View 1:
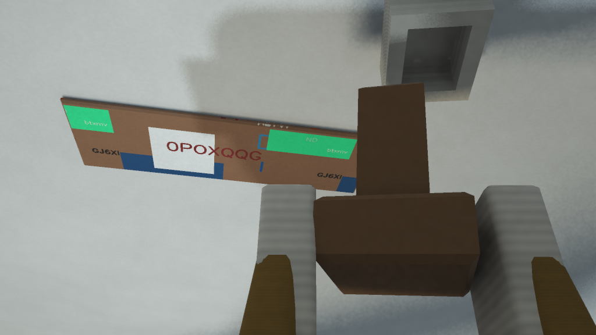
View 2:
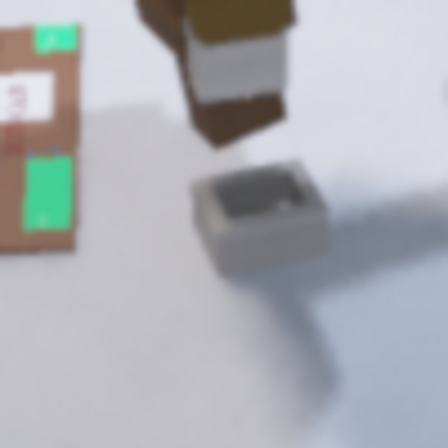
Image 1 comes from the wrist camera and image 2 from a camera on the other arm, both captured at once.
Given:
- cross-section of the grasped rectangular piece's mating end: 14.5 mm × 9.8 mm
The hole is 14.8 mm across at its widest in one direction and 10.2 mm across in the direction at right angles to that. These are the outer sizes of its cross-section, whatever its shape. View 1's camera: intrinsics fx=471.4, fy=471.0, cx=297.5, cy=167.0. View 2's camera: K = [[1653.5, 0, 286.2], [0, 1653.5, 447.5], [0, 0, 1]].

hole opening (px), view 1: (433, 61)
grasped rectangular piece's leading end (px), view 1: (394, 108)
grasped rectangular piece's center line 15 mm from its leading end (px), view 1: (395, 191)
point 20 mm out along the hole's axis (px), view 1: (452, 153)
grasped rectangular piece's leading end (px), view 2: (240, 125)
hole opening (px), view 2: (259, 194)
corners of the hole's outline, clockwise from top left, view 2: (210, 185), (290, 169), (308, 202), (227, 220)
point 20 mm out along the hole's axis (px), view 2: (257, 97)
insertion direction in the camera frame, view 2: [0.00, 0.69, 0.72]
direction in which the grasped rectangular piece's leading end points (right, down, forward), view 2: [0.16, 0.70, 0.70]
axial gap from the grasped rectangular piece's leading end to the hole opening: 9.6 mm
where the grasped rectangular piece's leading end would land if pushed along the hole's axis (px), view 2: (241, 170)
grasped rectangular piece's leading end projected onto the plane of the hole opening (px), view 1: (388, 68)

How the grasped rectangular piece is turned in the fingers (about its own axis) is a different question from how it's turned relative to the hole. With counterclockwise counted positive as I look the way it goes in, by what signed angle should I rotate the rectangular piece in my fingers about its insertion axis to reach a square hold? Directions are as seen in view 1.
-13°

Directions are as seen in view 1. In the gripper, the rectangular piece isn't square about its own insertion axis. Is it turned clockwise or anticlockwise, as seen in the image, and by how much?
anticlockwise, 13°

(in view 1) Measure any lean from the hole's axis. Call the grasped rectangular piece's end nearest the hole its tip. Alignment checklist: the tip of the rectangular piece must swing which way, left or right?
left

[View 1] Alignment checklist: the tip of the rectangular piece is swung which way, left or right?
right

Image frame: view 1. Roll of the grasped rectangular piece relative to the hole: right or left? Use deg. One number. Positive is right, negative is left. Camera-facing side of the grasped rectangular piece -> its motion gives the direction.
-9

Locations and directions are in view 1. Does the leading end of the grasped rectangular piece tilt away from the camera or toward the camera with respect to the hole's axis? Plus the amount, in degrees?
toward, 7°

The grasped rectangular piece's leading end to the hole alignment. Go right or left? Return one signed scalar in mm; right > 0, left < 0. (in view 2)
3.0

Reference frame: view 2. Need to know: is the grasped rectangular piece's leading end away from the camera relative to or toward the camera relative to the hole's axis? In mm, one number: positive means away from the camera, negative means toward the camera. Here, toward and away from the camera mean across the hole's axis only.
7.0

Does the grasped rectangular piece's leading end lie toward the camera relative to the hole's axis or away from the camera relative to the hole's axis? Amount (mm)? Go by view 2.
away, 7.0 mm
